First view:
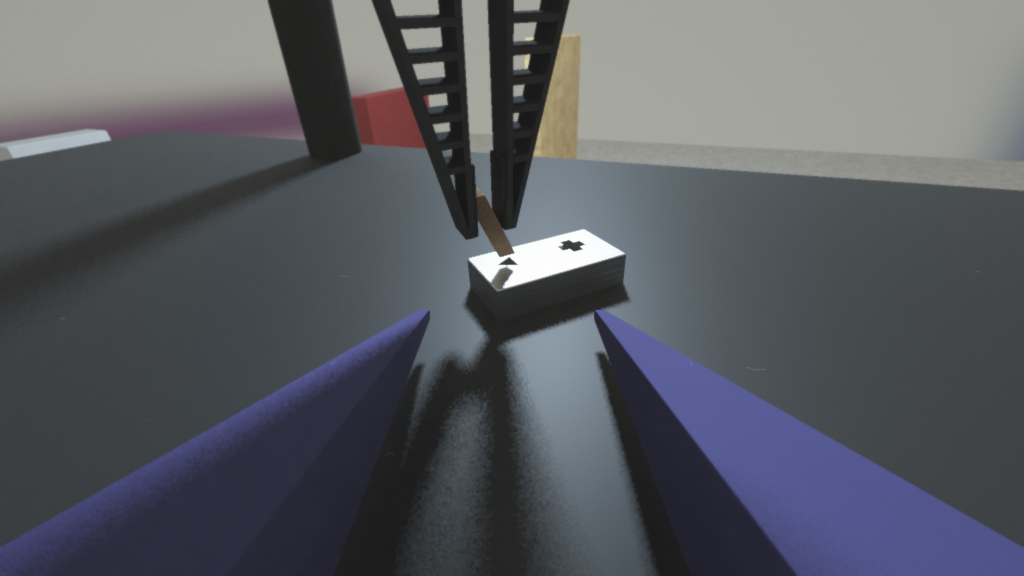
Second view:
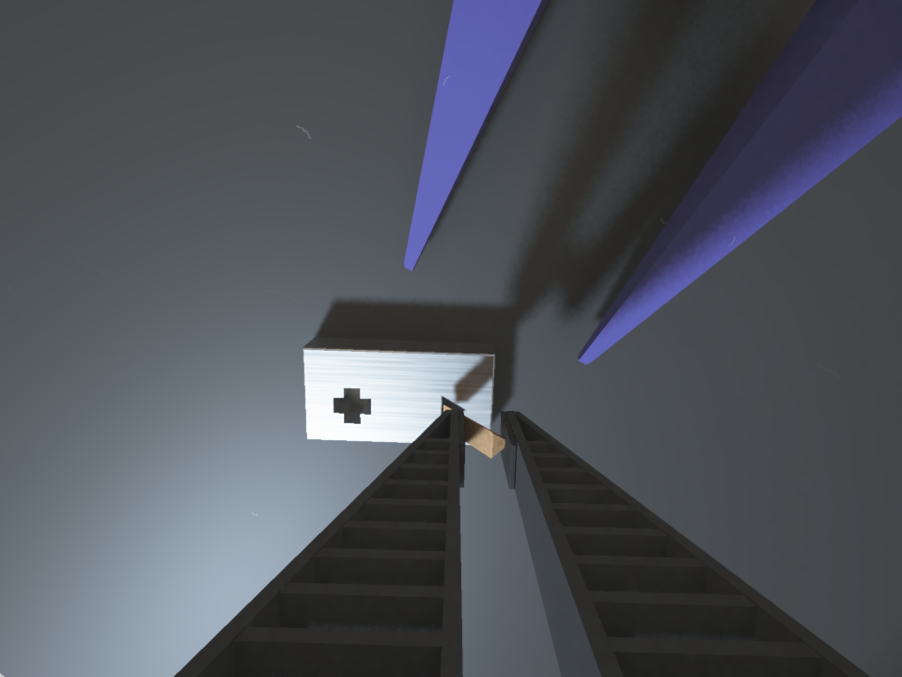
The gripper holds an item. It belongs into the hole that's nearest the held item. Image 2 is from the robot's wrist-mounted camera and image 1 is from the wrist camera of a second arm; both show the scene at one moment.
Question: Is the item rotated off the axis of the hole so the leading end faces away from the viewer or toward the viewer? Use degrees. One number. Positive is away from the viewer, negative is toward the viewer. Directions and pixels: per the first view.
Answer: 18
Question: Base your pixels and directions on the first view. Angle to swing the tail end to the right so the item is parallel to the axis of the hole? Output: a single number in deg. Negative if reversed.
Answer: 19
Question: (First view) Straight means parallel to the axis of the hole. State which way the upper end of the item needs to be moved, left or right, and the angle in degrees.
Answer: Right, 19 degrees
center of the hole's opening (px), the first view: (508, 262)
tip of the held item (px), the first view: (507, 252)
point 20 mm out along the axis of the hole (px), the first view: (506, 221)
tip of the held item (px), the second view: (449, 415)
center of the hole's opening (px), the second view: (449, 409)
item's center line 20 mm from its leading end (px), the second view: (475, 430)
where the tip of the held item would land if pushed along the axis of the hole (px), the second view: (449, 409)
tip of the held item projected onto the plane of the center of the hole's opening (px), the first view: (508, 262)
